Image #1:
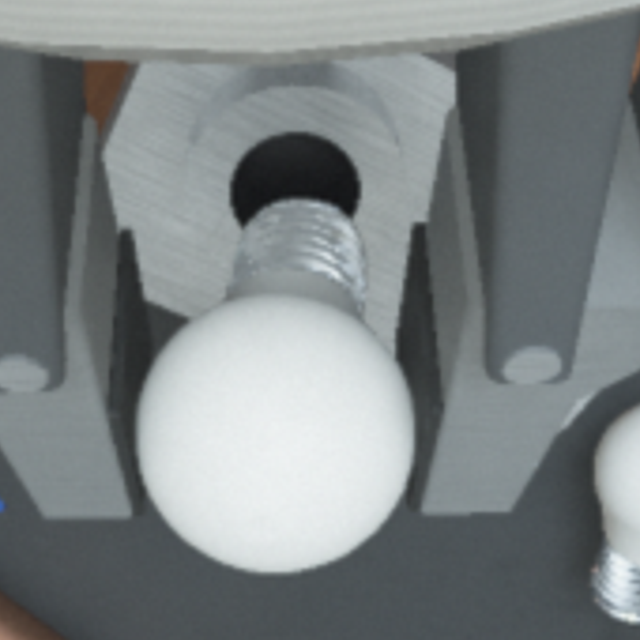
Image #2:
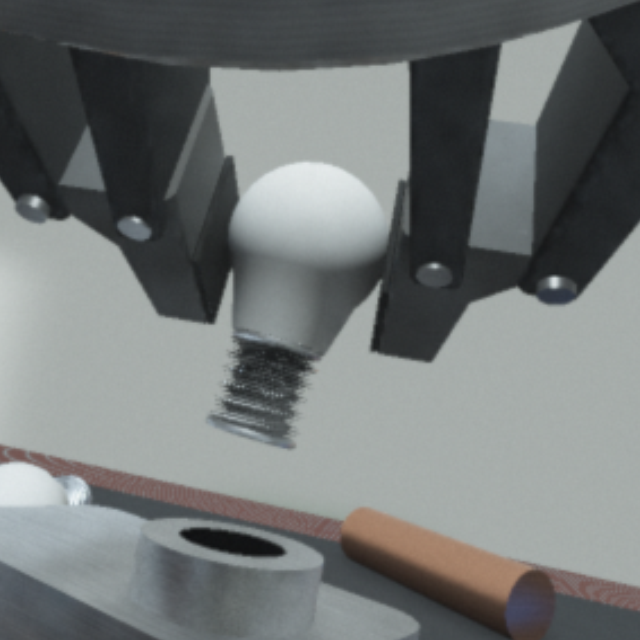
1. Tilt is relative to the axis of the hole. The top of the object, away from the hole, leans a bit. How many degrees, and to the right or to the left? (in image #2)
6° to the right

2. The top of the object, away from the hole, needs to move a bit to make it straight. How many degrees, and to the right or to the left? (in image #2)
6° to the left

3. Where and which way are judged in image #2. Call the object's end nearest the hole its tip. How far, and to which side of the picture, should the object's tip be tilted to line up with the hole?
6° to the right
